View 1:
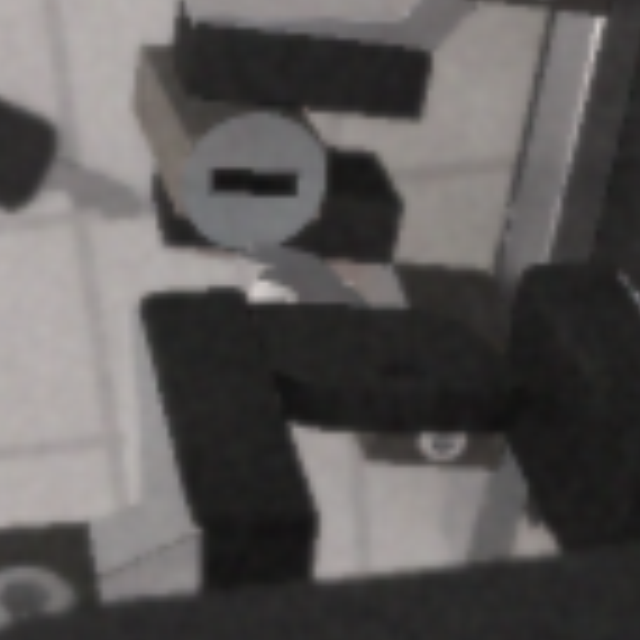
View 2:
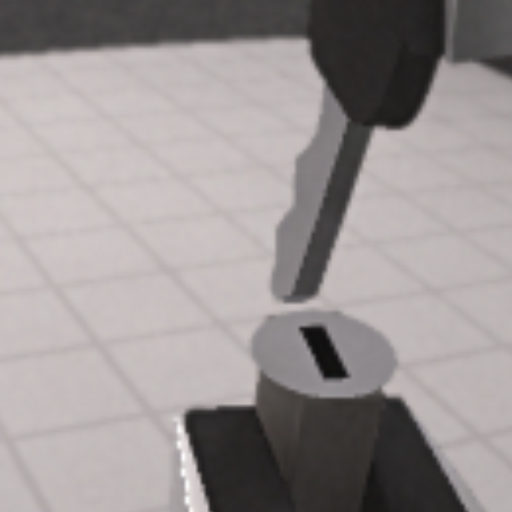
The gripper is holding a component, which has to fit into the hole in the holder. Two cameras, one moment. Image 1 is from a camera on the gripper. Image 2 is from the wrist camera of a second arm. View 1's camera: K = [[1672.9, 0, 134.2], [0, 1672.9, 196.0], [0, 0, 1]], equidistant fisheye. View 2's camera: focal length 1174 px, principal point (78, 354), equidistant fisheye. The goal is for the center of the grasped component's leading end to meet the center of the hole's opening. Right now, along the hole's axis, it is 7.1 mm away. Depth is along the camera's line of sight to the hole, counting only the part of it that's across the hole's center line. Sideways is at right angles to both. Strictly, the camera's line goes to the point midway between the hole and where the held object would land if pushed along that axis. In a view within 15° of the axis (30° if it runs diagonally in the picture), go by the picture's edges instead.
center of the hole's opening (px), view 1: (254, 182)
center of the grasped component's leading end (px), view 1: (262, 256)
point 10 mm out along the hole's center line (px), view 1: (276, 222)
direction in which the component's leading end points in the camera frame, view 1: [-0.19, -0.23, 0.95]
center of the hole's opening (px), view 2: (323, 352)
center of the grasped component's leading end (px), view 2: (284, 294)
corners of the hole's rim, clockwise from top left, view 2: (298, 327), (323, 325), (350, 378), (324, 380)
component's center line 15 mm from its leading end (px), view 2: (329, 156)
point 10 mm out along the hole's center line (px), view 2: (337, 266)
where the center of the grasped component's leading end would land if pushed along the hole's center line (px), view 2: (276, 354)
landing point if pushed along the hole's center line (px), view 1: (247, 227)

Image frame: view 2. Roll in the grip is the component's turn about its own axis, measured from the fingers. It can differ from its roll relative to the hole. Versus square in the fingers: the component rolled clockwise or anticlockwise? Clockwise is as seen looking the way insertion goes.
clockwise

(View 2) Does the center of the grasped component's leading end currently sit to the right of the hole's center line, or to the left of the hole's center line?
left

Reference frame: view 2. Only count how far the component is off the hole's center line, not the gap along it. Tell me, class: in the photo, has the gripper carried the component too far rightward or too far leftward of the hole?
It has carried it too far leftward.

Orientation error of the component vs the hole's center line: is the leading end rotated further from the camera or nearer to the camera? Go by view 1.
further

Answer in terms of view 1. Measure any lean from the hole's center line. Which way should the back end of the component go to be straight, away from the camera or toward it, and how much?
Away from the camera, 7 degrees.
